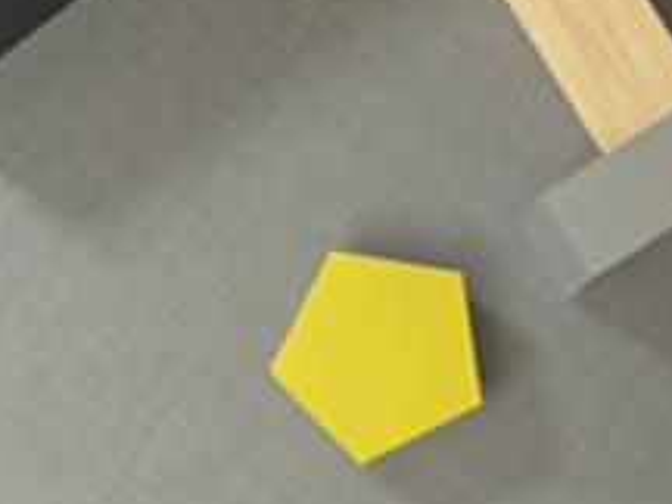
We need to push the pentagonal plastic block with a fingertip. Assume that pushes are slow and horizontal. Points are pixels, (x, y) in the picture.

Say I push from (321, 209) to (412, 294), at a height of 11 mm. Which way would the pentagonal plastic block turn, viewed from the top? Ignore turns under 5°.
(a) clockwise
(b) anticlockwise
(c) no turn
a
